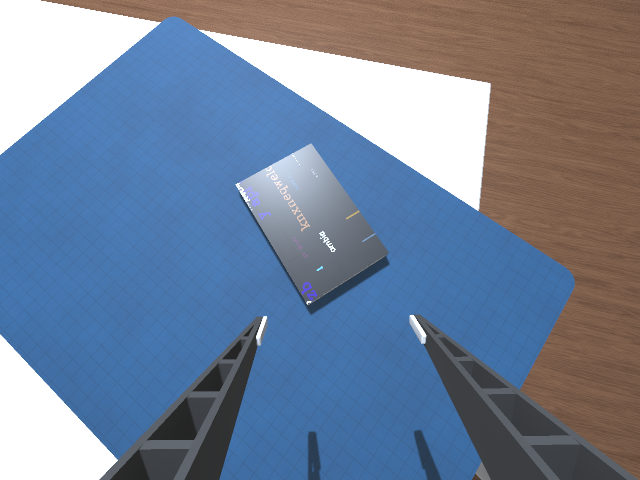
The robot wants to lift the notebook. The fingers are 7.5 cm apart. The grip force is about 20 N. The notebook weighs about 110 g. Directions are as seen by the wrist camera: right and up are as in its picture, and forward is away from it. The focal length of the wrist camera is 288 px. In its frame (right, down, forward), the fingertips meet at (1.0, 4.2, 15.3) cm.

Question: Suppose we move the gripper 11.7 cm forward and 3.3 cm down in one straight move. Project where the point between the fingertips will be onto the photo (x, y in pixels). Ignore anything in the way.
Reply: (330, 320)

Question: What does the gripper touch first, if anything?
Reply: The table
